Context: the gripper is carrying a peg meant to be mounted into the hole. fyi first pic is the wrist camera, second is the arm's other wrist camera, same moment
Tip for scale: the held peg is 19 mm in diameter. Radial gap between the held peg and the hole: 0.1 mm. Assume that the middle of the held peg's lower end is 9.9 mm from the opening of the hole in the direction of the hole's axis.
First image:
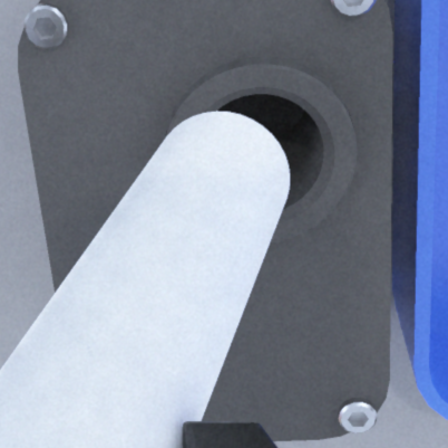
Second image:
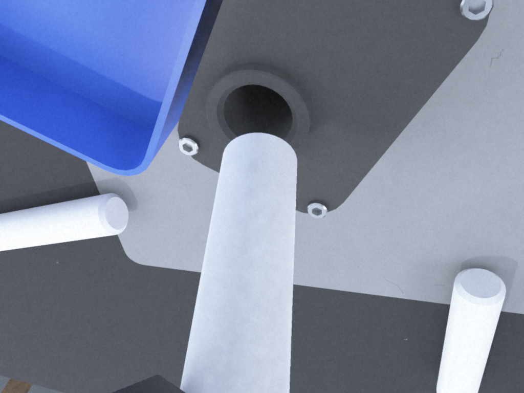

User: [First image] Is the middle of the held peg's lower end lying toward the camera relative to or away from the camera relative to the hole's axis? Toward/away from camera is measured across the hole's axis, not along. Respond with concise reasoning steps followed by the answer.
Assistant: The first image: tip at [224, 172], hole at [258, 159]
The second image: tip at [260, 155], hole at [256, 119]
Let g be the gap along the axis, d the offset away from the first image's camera, and s the offset to the right in the first image
s ≈ -5.0 mm
In the first image it looks 1.3 mm out along the axis: 0.36 g + 0.93 d + 0.04 s = 1.3
In the second image it looks 8.0 mm out along the axis: 0.59 g - 0.8 d - 0.06 s = 8.0
Solving: g = 10.0 mm, d = -2.3 mm
Answer: toward
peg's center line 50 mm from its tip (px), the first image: [127, 351]
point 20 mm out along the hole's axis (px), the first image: [262, 214]
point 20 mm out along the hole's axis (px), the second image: [235, 165]
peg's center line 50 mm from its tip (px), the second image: [240, 337]
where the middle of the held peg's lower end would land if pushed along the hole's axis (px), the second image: [269, 134]
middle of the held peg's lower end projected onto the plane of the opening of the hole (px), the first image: [224, 147]
